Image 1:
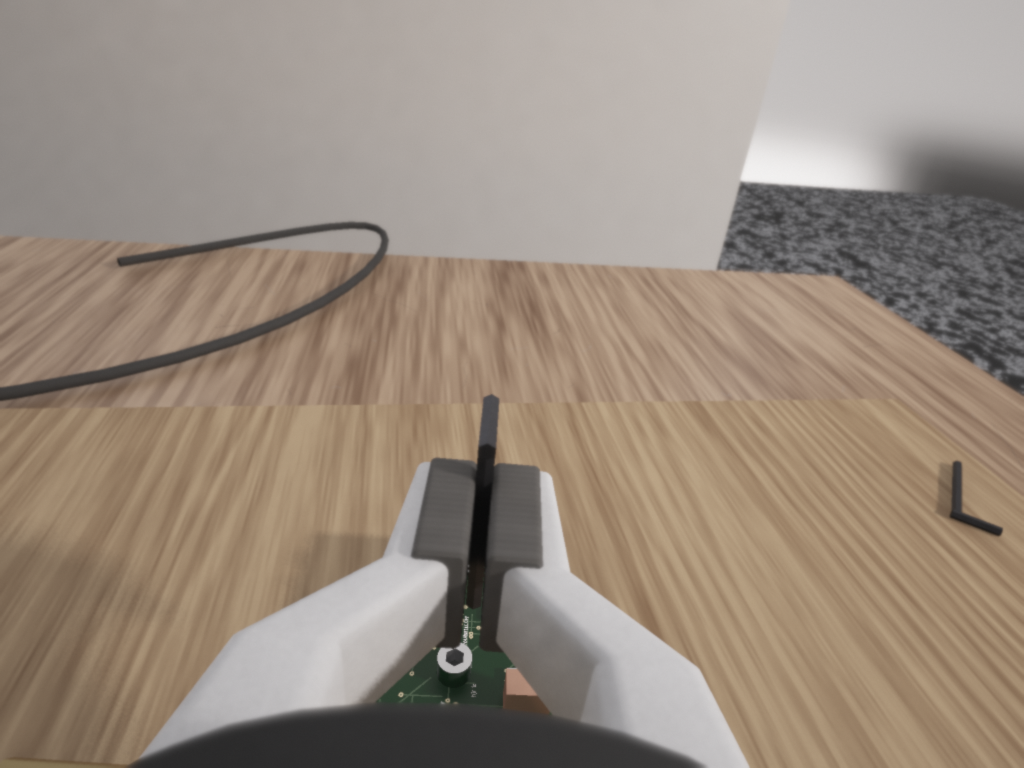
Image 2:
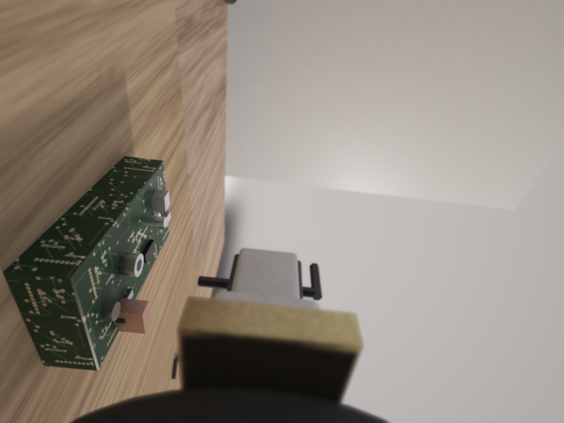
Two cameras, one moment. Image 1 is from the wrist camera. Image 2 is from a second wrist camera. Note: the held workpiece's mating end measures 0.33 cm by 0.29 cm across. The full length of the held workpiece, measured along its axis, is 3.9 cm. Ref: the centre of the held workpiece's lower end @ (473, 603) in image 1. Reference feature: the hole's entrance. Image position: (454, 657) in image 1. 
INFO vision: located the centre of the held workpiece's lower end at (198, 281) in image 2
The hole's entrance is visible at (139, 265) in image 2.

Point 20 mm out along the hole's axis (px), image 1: (459, 591)
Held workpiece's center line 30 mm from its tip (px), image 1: (484, 481)
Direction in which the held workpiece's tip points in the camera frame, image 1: [-0.09, 0.86, 0.51]
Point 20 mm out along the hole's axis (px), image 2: (204, 272)
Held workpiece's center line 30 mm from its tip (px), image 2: (293, 290)
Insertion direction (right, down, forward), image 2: [-0.99, -0.11, -0.05]
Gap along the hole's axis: 18.5 mm
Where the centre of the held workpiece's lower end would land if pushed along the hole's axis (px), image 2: (138, 274)
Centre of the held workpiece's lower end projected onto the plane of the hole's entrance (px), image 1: (468, 663)
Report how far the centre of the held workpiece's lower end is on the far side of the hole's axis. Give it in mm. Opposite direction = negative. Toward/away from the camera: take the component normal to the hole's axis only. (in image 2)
1.1
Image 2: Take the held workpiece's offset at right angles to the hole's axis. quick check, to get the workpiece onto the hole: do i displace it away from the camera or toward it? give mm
toward the camera, 1.1 mm
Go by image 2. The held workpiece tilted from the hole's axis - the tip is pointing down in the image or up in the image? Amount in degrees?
0°
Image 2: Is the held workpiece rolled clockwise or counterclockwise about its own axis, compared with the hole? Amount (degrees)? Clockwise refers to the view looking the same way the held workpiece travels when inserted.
Clockwise, 2°
